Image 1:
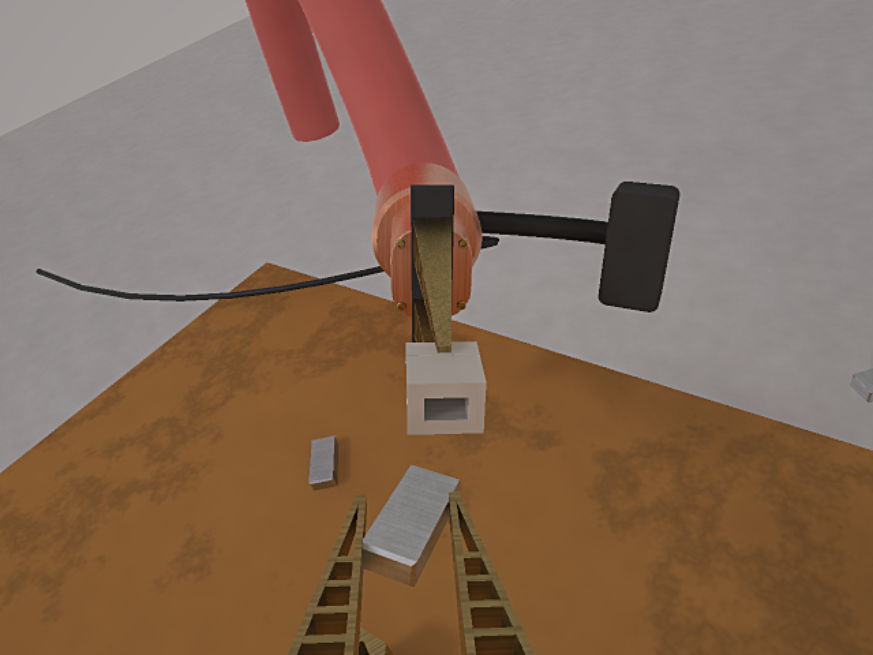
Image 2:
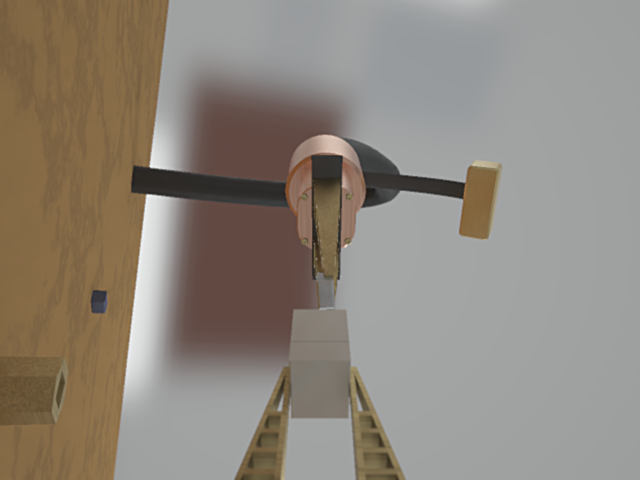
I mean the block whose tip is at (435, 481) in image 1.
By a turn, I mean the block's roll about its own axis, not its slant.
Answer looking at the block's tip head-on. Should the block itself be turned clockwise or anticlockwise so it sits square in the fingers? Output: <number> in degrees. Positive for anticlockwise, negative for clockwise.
-4
